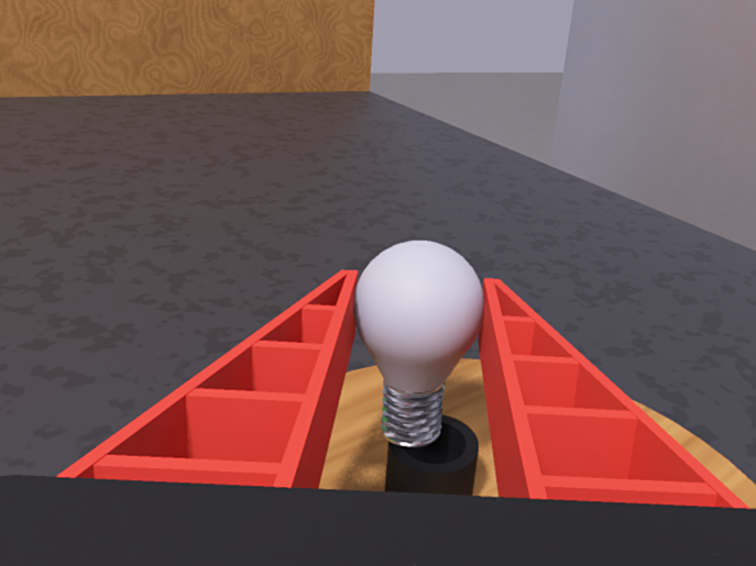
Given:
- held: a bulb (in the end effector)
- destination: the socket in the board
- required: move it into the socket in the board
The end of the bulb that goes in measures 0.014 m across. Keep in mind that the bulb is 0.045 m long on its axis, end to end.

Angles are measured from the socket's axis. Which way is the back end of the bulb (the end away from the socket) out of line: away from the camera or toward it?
Away from the camera
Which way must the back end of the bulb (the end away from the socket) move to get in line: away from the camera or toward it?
Toward it
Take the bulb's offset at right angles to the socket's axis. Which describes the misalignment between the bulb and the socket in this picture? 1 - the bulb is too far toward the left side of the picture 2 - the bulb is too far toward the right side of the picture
1
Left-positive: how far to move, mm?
-5 mm
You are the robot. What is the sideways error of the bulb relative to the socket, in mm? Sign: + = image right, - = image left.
-5 mm
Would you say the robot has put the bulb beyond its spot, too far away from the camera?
Yes
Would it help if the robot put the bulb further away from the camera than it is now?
No
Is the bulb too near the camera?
No
